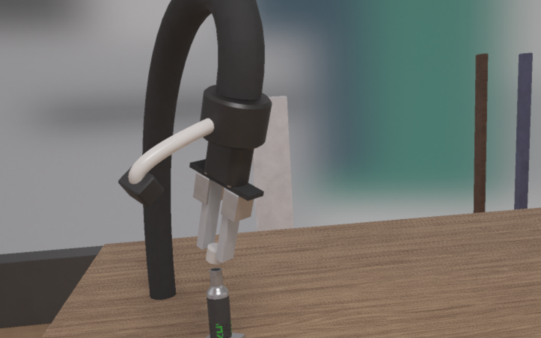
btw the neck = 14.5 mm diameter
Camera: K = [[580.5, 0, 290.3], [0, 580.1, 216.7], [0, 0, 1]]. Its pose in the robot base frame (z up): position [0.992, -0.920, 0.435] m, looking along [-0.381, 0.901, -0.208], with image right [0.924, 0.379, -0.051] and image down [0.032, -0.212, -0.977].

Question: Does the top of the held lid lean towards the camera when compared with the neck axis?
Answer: Yes

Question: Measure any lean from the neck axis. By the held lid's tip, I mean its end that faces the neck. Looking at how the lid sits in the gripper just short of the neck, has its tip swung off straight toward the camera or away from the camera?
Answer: Its tip has swung 17° away from the camera.

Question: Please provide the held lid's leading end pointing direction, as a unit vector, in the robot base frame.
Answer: [-0.32, 0.15, -0.94]

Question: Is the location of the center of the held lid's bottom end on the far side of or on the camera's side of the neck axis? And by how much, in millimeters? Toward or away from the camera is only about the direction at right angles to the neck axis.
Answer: Hard to tell from this view: somewhere between 12 mm to the camera's side and 5 mm to the far side. I'd look again from closer, or from another side.

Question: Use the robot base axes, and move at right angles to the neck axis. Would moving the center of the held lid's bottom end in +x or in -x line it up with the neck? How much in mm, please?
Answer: +x, 1 mm

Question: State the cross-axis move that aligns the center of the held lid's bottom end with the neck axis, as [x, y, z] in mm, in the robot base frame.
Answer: [0.7, -2.2, 0.0]

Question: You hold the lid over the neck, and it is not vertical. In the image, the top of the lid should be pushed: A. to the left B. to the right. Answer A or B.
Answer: A

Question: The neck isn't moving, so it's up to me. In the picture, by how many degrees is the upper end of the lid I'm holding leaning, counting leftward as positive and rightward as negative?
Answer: -11°

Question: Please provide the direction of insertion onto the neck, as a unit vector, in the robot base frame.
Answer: [0.00, 0.00, -1.00]

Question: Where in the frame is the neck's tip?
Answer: (215, 269)

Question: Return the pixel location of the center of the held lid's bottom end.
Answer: (215, 259)

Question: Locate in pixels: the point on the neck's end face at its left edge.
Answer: (209, 270)

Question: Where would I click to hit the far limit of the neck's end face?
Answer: (215, 267)

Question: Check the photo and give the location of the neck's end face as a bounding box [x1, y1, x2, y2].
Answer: [209, 267, 222, 271]

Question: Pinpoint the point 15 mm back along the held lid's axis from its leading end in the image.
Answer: (217, 248)

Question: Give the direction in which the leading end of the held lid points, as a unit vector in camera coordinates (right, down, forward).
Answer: [-0.19, 0.87, 0.45]

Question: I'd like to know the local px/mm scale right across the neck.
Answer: 0.9

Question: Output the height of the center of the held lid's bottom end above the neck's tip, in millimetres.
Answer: 11 mm

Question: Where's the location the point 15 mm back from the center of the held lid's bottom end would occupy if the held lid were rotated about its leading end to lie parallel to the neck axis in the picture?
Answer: (214, 246)

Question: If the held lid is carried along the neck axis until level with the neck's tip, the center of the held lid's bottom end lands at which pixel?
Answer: (216, 268)
